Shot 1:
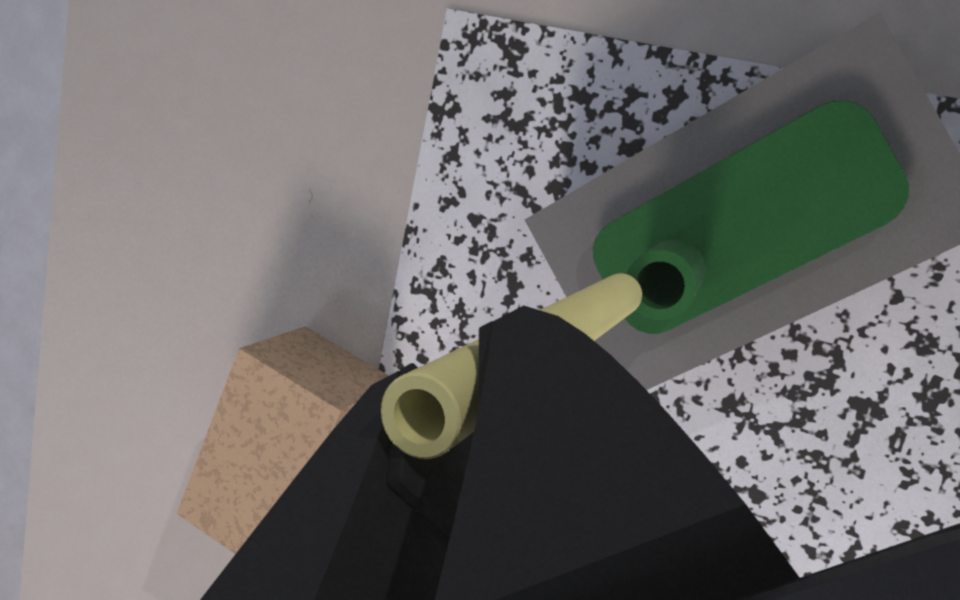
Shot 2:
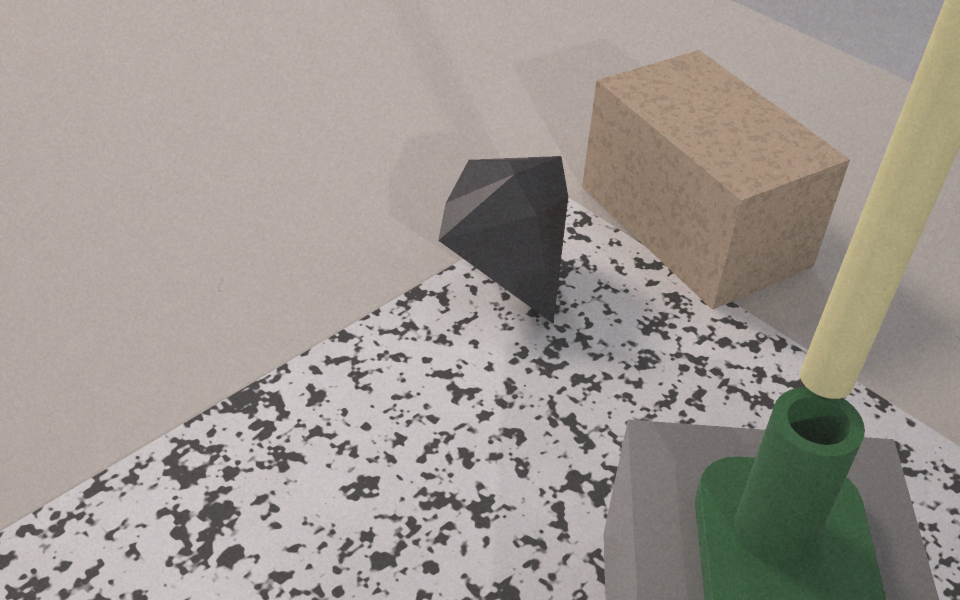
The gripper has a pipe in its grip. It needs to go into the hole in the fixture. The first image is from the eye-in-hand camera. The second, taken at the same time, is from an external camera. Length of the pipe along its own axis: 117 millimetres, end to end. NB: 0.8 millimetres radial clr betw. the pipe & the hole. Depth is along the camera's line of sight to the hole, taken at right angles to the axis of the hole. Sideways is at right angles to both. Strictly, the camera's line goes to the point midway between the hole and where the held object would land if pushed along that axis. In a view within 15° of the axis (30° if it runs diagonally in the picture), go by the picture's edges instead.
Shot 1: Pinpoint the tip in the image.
(620,294)

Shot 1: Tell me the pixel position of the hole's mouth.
(659,285)

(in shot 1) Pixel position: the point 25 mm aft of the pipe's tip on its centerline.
(598,308)

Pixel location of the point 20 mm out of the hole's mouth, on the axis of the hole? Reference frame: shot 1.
(649,296)

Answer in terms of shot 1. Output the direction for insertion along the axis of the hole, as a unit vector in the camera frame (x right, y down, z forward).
[0.33, -0.15, 0.93]

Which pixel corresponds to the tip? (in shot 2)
(826,379)

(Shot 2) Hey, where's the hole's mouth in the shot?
(818,420)

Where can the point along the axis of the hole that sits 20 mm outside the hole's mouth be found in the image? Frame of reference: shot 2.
(846,349)

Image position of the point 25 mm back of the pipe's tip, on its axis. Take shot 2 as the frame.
(865,285)

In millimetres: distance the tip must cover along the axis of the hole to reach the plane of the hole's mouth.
2 mm

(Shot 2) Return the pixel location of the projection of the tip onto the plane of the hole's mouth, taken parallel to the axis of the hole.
(823,386)

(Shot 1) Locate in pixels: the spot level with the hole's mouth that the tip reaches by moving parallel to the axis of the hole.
(622,293)

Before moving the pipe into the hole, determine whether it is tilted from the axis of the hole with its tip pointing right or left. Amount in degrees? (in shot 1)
Right, 3°

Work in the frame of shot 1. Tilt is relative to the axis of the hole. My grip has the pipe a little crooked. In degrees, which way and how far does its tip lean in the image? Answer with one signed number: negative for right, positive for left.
-3°

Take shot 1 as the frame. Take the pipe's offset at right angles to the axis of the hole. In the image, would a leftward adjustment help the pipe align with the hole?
No

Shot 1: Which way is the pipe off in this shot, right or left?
It's off to the left.

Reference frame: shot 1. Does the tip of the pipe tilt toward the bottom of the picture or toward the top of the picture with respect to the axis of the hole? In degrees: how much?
Down, 1°

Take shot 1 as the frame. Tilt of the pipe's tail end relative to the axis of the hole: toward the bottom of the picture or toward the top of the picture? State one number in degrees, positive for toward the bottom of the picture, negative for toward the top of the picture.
-1

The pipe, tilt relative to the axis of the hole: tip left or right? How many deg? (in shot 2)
Left, 1°

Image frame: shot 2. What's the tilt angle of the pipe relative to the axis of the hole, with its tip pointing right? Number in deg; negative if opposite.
-1

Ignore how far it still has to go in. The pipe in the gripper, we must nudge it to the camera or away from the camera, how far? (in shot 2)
To the camera, 10 mm.

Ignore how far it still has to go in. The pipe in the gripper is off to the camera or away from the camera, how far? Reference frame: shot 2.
Away from the camera, 10 mm.
